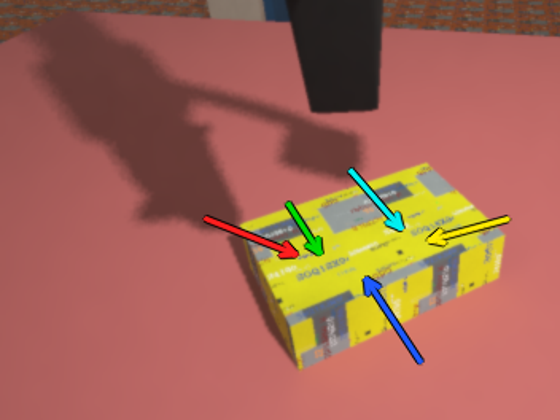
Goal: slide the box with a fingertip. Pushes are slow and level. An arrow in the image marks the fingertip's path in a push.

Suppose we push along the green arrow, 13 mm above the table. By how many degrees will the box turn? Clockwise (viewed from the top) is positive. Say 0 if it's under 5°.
-22
